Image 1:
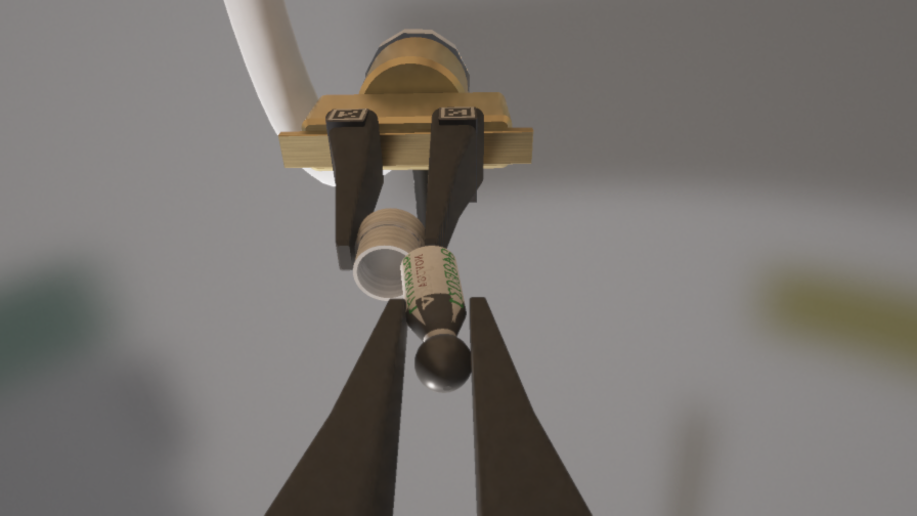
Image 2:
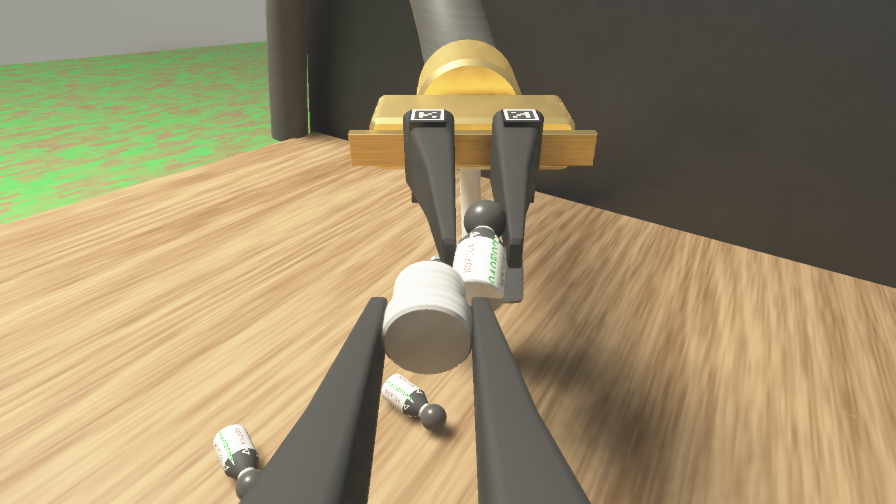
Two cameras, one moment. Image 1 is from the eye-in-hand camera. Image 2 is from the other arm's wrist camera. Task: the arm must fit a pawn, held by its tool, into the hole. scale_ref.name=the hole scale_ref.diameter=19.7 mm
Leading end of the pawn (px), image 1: (428, 264)
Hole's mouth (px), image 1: (386, 274)
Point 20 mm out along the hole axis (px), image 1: (380, 311)
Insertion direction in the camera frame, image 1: [-0.01, -0.54, 0.84]
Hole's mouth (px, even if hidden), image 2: (430, 290)
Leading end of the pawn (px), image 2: (475, 298)
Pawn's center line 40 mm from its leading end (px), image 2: (485, 215)
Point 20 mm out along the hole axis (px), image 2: (431, 256)
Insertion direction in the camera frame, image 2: [0.00, 0.53, -0.85]
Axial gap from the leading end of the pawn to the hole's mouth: 4.8 mm
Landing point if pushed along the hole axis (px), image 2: (475, 307)
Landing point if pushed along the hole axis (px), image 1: (429, 256)
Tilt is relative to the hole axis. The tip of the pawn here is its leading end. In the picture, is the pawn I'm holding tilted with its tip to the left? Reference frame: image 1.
Yes
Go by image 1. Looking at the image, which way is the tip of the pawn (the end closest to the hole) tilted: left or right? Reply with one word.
left
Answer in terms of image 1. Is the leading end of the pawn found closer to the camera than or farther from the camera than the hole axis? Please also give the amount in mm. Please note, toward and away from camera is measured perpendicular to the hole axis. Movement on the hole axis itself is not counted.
Closer, 8.8 mm
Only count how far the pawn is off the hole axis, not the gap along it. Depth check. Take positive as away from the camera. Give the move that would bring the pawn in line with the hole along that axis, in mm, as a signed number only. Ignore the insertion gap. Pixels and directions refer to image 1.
+8.8
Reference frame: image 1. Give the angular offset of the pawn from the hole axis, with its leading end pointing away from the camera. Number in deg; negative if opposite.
-13
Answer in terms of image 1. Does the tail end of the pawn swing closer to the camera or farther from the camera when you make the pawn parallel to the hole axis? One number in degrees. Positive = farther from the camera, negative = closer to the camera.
-13
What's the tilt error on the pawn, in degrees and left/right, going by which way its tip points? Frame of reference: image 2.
8° left
